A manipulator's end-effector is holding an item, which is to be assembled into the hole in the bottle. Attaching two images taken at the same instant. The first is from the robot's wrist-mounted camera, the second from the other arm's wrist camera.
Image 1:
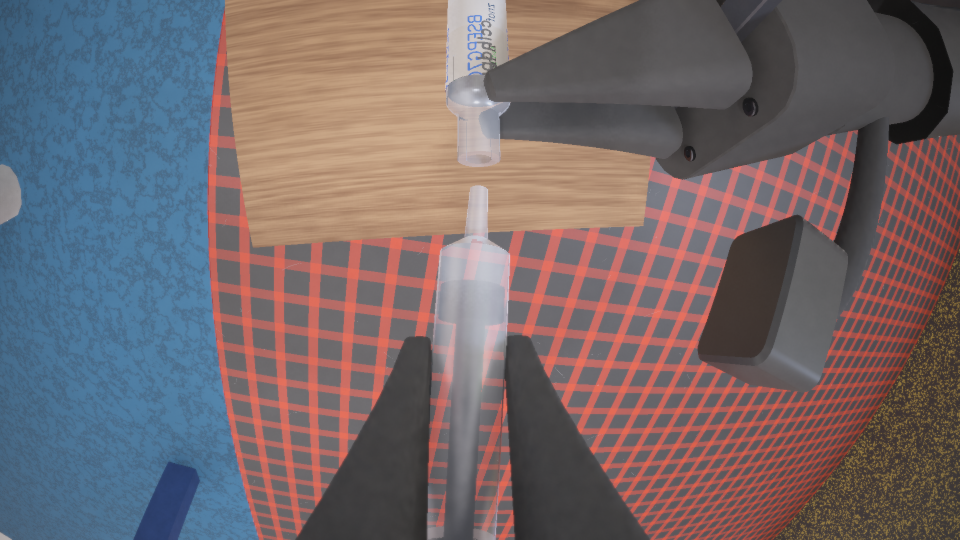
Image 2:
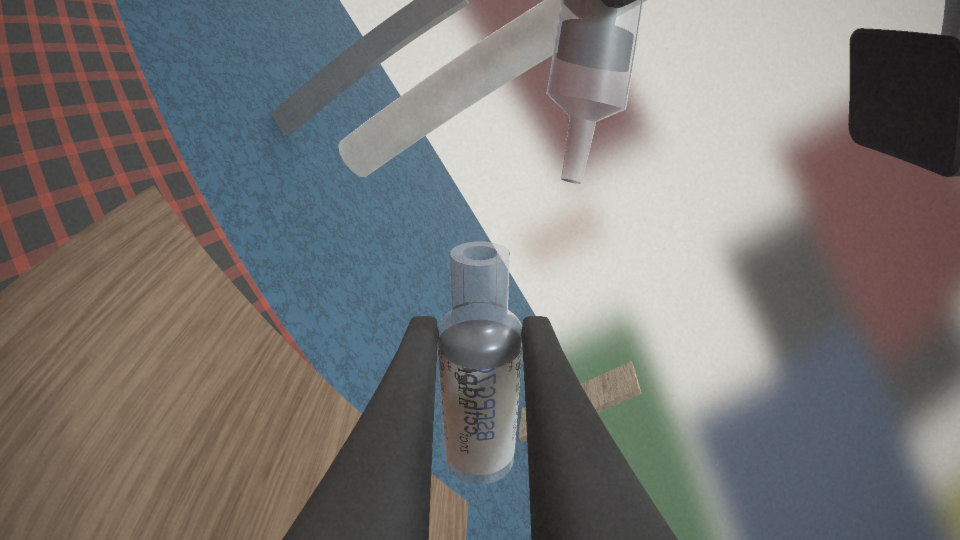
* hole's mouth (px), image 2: [480, 252]
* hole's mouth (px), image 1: [478, 159]
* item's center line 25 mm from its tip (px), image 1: [471, 314]

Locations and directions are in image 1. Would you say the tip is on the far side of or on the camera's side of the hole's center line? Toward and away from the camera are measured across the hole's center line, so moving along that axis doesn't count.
camera's side

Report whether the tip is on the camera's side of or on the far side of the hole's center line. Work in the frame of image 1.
camera's side
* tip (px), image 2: [571, 181]
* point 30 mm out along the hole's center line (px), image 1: [480, 284]
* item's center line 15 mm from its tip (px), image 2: [587, 93]
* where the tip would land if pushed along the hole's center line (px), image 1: [478, 131]
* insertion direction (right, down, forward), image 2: [0.00, 0.90, 0.44]
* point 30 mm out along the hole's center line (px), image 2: [480, 74]
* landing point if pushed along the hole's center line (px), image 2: [565, 250]

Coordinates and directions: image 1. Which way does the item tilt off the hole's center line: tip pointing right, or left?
right

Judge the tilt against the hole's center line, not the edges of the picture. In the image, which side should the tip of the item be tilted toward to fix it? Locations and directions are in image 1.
Left
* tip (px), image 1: [479, 189]
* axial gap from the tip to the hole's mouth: 12.7 mm

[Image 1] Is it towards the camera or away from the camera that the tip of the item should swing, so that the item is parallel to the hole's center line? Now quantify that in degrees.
towards, 9°

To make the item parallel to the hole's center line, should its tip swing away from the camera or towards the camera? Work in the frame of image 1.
towards
